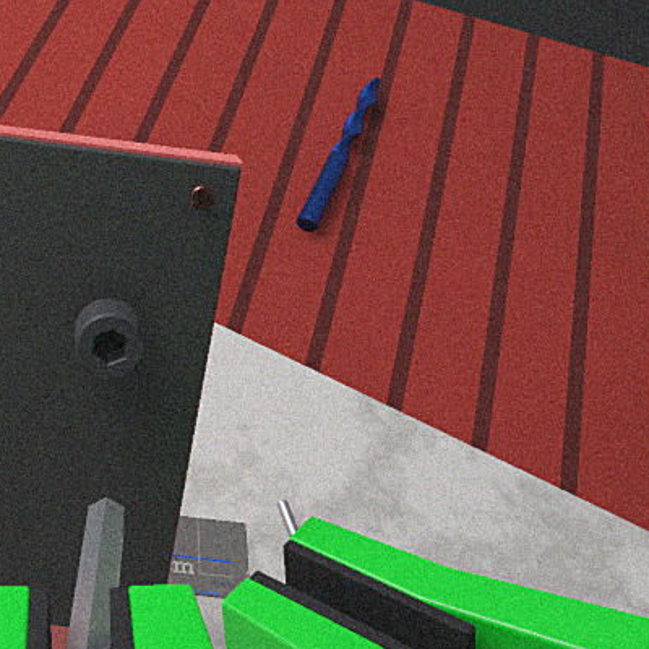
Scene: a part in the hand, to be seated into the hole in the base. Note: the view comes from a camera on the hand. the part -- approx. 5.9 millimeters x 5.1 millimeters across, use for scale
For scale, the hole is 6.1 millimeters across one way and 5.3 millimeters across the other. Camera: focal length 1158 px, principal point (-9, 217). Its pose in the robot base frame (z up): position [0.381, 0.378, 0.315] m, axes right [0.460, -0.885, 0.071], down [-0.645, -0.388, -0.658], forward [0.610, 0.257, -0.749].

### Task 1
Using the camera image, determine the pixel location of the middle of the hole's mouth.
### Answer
(110, 347)
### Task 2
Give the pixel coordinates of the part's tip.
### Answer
(106, 514)
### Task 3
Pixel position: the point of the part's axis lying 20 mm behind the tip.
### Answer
(97, 589)
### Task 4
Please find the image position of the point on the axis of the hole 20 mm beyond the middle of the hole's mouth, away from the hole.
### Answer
(116, 395)
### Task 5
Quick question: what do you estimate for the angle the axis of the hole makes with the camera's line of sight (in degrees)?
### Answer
21.1
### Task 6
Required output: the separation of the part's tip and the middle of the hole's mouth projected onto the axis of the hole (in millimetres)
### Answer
27.9
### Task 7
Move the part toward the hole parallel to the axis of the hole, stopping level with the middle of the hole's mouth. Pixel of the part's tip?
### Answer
(99, 431)
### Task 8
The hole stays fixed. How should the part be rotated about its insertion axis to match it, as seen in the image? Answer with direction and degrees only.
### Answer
clockwise 9.6 degrees
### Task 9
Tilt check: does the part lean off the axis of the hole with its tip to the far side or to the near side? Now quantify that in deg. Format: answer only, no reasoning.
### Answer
1.7° to the far side
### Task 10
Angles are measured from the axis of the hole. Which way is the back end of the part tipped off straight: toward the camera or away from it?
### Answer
The back end is tipped toward the camera.
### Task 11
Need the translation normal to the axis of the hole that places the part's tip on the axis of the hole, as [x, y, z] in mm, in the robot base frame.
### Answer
[7.7, 3.4, 12.6]
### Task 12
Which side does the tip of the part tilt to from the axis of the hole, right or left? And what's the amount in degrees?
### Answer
5.9° right
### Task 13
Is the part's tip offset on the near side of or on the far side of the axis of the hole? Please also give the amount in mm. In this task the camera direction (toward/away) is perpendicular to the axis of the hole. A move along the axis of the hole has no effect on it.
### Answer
14.8 mm to the far side
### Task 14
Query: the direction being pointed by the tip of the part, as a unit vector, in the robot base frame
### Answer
[0.81, 0.20, -0.56]
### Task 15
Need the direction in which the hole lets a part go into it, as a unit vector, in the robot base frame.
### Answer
[0.78, 0.30, -0.56]
